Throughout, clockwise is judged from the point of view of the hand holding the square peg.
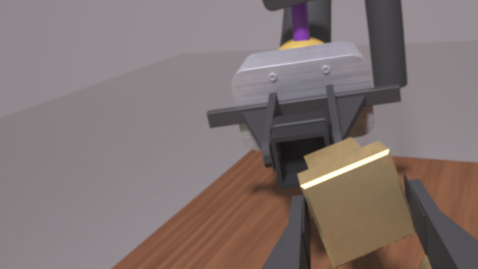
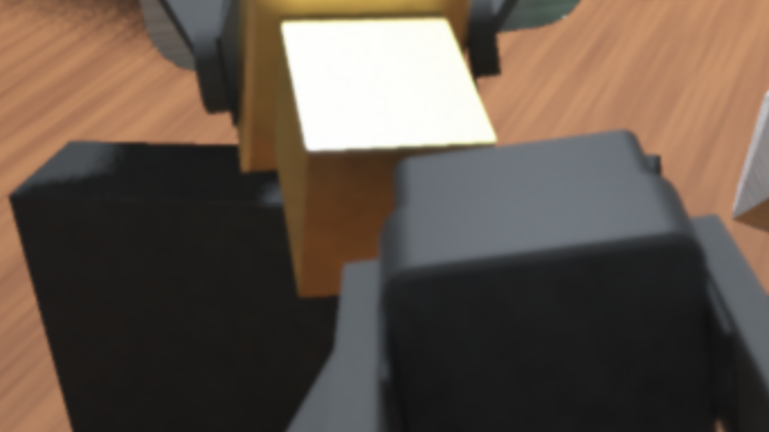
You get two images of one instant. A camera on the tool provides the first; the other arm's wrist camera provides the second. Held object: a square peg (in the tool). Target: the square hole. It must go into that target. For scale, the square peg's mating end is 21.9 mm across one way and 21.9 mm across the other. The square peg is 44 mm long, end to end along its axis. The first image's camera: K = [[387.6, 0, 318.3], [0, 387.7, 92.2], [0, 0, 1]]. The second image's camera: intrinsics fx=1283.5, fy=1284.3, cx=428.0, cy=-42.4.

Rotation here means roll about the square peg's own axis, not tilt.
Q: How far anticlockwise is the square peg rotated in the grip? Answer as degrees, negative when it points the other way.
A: 12.5
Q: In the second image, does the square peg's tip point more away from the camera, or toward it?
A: Toward
